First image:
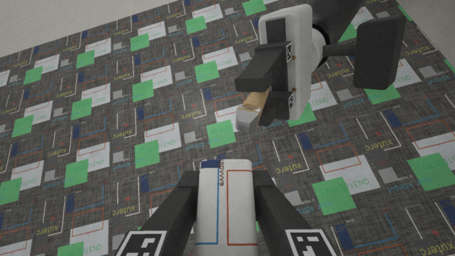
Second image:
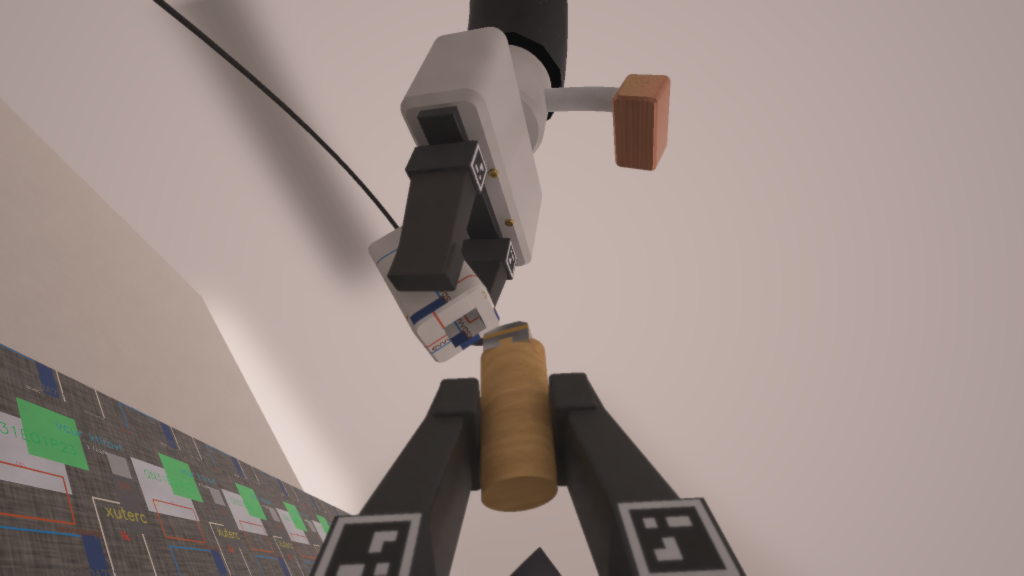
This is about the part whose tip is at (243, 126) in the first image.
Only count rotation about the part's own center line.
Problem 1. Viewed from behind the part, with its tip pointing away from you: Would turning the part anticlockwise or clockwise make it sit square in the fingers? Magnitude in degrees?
14.7° clockwise

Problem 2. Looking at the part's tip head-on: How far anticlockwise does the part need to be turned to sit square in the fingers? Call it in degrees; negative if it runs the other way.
14.7

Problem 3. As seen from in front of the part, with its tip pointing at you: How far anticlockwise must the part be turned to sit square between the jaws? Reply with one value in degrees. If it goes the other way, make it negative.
14.7

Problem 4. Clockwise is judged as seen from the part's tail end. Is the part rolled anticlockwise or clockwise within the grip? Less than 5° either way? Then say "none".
Anticlockwise
